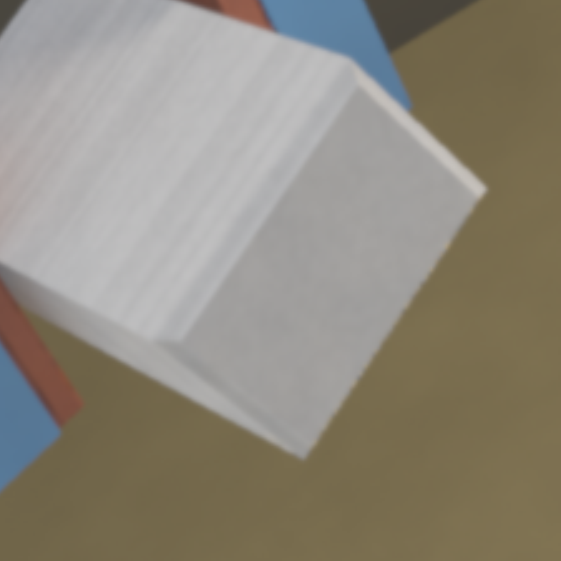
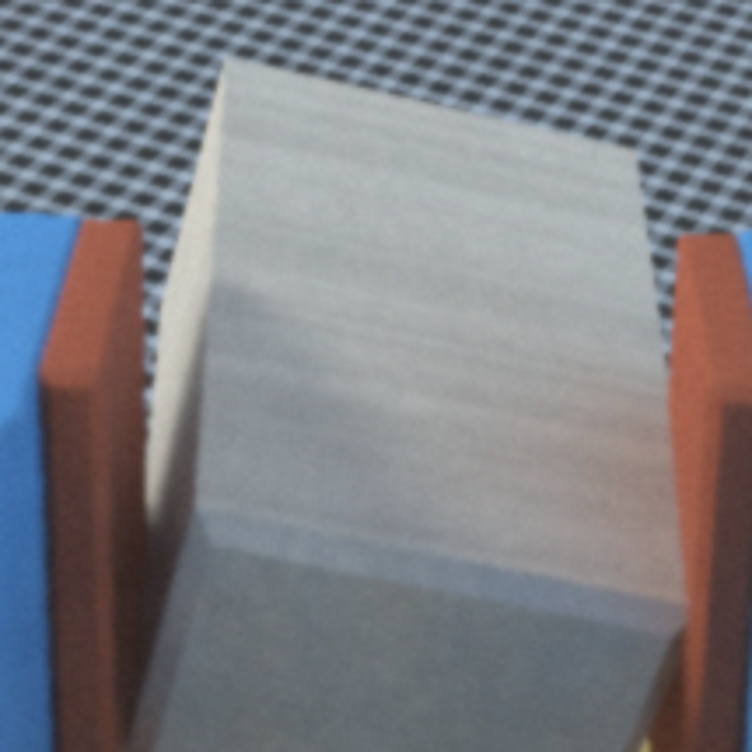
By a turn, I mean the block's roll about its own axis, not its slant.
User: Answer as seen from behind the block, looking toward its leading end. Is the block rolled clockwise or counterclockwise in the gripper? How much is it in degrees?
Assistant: 14° clockwise
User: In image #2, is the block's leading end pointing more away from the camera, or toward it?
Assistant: away
